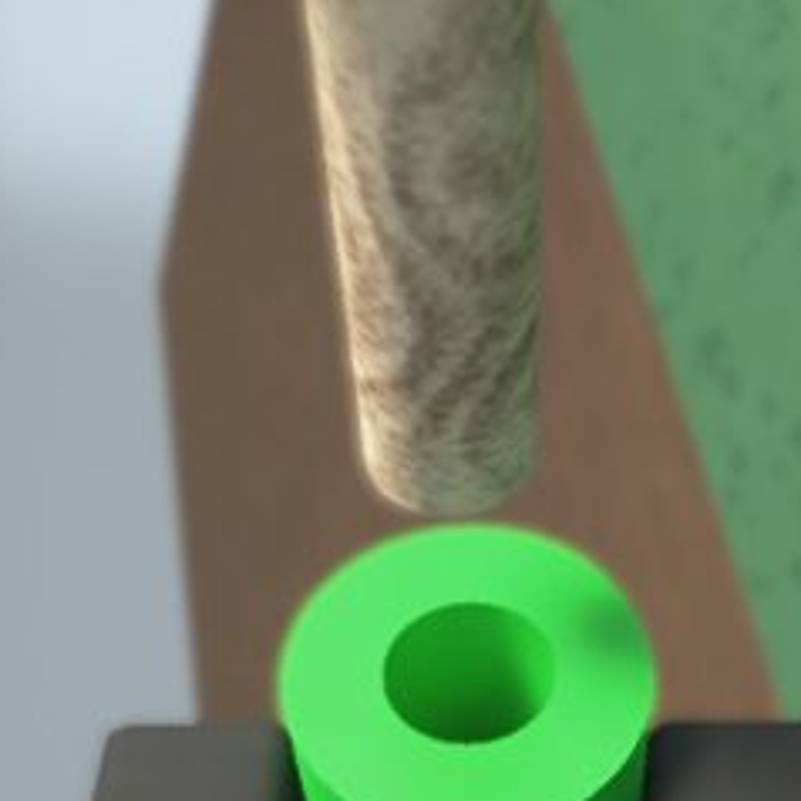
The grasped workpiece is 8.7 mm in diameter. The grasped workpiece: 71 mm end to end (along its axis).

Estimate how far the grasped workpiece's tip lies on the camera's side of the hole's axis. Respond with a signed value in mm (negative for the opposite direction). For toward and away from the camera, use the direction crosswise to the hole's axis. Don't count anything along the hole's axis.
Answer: -4.9
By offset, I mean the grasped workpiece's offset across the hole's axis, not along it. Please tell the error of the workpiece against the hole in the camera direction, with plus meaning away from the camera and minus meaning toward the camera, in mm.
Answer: +4.9 mm
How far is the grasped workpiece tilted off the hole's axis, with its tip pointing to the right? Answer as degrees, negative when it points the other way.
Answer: 0
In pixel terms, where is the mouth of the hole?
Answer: (469, 671)
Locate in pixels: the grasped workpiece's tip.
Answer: (452, 466)
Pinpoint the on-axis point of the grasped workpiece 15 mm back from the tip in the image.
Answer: (437, 227)
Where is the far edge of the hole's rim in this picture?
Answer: (465, 601)
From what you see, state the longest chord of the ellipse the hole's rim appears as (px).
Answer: 176
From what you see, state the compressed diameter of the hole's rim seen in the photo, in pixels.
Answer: 144
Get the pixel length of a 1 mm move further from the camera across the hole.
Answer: 14.9
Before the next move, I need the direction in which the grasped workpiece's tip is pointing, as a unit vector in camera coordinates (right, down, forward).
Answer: [-0.02, 0.62, 0.78]
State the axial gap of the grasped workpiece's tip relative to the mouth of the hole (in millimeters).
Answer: 11.3
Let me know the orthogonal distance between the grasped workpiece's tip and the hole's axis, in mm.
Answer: 4.9
